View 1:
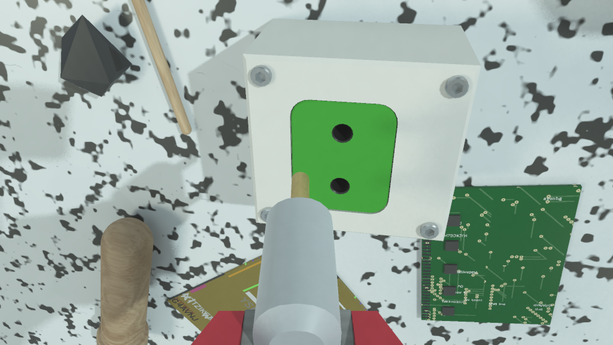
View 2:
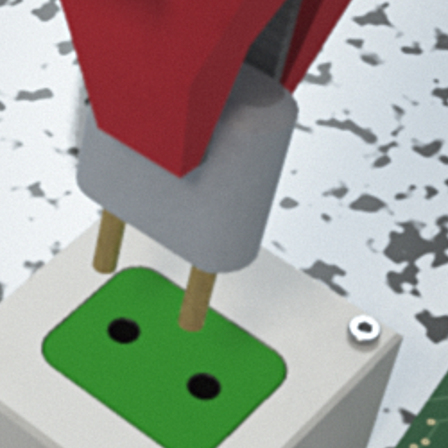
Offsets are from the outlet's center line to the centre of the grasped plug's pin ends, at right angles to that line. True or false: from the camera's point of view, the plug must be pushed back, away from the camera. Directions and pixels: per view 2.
True
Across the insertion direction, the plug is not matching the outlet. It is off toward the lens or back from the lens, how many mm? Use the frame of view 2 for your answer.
Toward the lens, 7 mm.
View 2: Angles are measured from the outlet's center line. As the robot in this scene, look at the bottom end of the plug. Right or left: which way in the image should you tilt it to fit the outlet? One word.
right
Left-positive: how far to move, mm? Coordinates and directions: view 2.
-5 mm
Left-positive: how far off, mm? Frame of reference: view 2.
5 mm
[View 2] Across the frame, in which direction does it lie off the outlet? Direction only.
left
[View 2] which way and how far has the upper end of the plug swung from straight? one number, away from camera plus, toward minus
+8°
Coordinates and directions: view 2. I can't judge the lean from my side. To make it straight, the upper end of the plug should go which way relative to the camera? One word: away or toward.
toward
